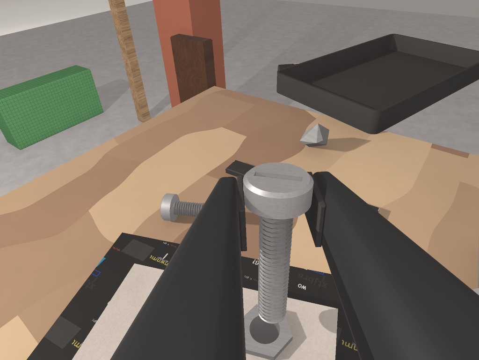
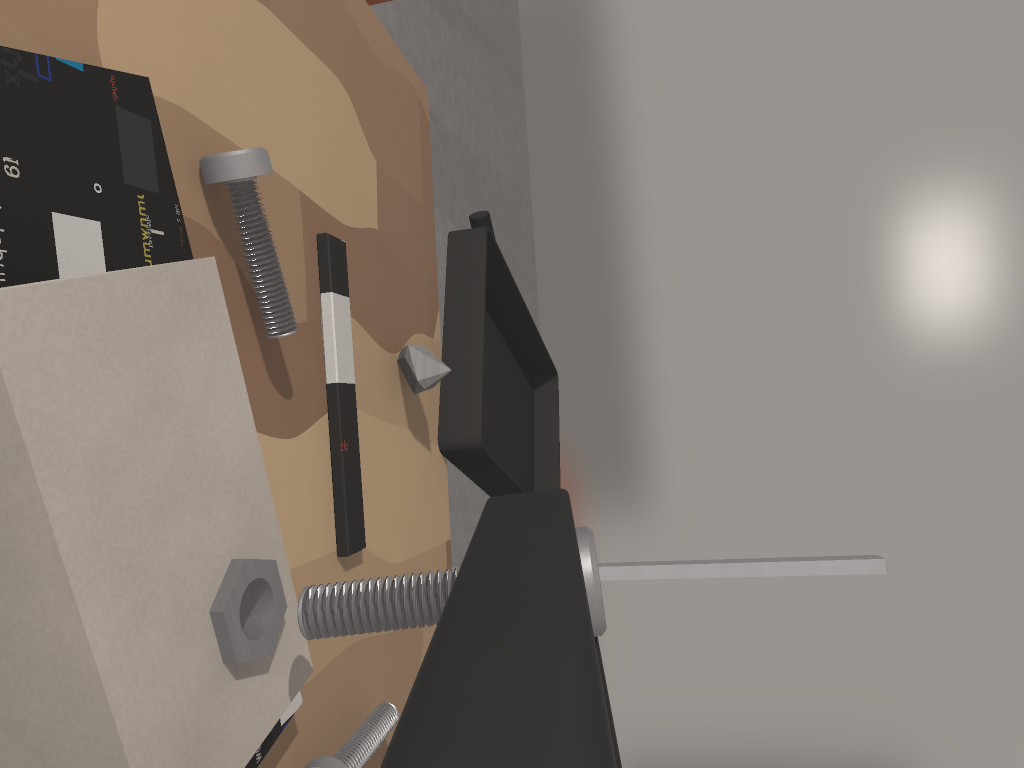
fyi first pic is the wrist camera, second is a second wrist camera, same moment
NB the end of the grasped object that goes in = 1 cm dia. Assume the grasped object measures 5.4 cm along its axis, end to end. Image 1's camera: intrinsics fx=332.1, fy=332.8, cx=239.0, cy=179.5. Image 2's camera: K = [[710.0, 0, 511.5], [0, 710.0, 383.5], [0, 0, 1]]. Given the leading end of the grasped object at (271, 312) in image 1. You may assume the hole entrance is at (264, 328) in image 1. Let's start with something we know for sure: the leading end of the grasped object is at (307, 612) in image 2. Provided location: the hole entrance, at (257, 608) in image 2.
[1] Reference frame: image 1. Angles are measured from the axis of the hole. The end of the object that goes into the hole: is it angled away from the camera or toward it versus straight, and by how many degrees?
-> Toward the camera, 8°
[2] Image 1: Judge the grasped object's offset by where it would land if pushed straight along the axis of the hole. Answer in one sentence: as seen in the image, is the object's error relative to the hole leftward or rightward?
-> Its error is rightward.
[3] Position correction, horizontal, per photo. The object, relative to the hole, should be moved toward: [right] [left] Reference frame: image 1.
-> Left
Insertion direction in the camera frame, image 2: [-0.97, 0.09, 0.22]
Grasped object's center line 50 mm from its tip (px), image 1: (277, 190)
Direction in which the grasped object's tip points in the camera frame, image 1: [0.02, 0.87, 0.49]
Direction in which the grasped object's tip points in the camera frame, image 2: [-0.99, 0.14, 0.09]
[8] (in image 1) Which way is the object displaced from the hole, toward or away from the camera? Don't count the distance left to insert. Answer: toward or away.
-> away
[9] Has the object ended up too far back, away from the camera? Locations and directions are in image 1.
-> Yes
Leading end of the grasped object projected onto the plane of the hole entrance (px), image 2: (265, 613)
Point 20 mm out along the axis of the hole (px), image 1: (265, 297)
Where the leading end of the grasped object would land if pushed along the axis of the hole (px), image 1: (271, 325)
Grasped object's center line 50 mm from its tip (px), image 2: (575, 581)
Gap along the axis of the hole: 8.7 mm
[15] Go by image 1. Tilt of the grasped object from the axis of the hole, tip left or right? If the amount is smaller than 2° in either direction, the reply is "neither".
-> neither
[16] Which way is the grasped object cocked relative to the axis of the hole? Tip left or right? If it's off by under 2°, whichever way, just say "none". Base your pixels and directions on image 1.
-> none
